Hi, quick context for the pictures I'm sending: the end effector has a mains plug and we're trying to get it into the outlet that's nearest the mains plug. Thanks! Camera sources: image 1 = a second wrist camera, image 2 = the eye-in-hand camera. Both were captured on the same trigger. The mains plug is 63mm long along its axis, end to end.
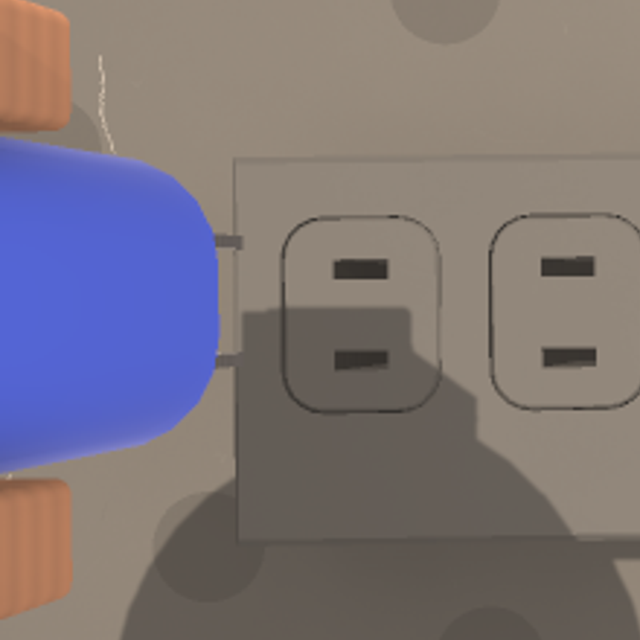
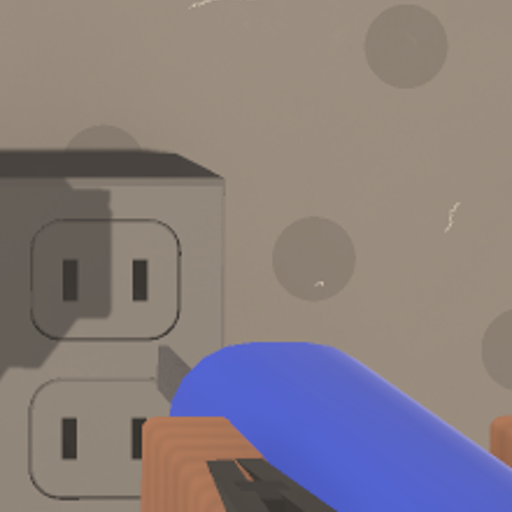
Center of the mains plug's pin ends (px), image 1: (216, 301)
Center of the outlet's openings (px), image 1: (361, 314)
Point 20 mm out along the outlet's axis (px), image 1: (280, 317)
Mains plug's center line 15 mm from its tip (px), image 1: (119, 302)
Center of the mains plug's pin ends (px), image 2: (205, 366)
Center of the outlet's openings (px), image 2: (105, 280)
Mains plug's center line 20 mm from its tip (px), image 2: (285, 443)
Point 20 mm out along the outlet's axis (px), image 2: (153, 327)
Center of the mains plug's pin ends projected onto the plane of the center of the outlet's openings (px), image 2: (116, 280)
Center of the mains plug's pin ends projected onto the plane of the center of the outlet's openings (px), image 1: (361, 300)
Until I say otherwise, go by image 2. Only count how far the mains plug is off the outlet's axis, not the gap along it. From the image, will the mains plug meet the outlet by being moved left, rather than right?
Yes
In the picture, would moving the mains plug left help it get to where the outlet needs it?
Yes
